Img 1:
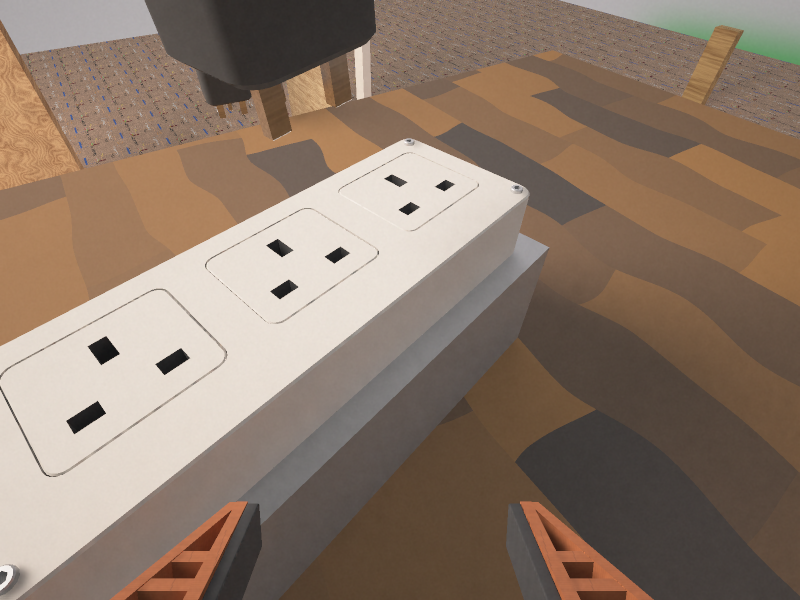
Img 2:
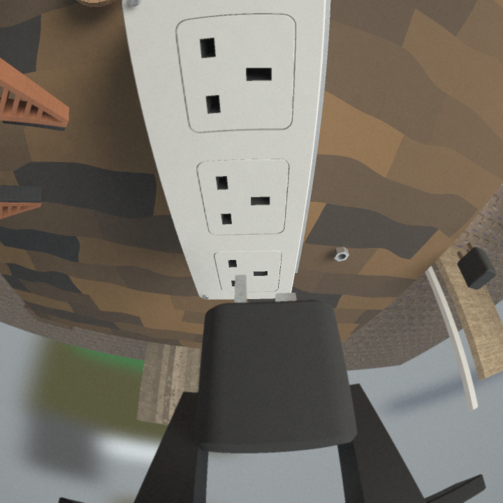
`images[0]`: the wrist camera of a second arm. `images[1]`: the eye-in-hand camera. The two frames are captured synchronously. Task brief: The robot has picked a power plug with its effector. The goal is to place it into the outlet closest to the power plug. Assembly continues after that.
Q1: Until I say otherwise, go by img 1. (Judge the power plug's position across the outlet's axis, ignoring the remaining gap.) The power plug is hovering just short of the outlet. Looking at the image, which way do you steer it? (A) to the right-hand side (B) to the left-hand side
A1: B

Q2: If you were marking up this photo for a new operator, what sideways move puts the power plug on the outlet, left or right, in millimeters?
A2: Left, 7 mm

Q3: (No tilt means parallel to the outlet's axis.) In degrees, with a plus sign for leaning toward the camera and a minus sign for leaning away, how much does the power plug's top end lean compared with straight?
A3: +2.2°

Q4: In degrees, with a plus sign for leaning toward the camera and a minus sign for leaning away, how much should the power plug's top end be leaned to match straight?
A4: -2.2°

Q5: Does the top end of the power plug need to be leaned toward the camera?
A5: No

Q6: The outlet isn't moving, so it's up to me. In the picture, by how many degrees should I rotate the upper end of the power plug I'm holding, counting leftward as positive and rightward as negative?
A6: -4.4°

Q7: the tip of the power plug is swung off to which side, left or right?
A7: right

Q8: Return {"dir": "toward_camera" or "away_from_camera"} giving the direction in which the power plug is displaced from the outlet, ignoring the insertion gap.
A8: {"dir": "away_from_camera"}

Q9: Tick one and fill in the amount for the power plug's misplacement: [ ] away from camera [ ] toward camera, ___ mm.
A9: Away from camera, 15 mm
